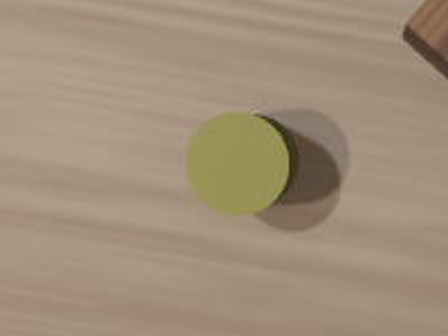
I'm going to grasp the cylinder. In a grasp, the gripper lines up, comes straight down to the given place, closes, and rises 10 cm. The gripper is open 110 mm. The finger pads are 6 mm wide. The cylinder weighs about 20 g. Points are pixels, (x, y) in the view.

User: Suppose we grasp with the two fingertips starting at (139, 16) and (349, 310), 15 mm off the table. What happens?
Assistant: It's held firmly, and lifts cleanly.
